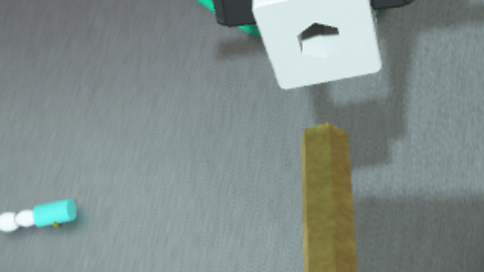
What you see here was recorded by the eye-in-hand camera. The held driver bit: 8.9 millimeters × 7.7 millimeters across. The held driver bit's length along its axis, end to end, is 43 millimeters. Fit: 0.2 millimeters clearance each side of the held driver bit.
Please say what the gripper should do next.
Roll the held driver bit 22° anticlockwise, as seen from its tail end. Then guide it straight in.
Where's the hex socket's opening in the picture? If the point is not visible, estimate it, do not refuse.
[319, 40]
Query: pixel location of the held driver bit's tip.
[324, 137]
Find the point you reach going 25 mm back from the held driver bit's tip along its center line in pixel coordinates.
[329, 254]
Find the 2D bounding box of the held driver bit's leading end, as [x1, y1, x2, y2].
[304, 123, 344, 150]
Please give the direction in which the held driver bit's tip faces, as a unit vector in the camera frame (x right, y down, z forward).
[0.00, -0.82, 0.58]
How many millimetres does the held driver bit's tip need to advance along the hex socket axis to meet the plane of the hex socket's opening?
25.2 mm
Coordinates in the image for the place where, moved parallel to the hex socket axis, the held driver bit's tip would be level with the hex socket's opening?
[319, 40]
